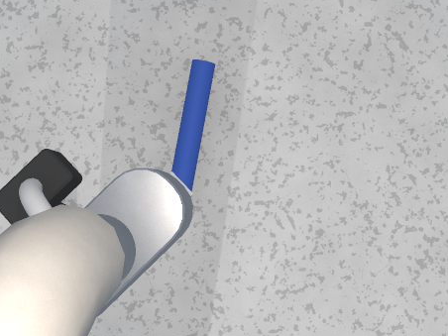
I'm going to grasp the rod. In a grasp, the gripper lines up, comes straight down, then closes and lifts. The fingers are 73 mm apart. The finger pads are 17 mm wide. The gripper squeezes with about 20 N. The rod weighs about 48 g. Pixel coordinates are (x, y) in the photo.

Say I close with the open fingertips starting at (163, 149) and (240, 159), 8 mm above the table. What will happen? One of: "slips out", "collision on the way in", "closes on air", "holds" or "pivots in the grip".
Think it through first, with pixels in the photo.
Way in: clear.
The fingers overlap it by 14 mm from their tips.
Width at the pads: 22 mm
Once gripped, the pads press on it head-on.
Weight: about 48 g
Center of mass: (190, 134), 17 mm horizontally from the middle of where it's gripped
The pads can hold that.
Answer: holds
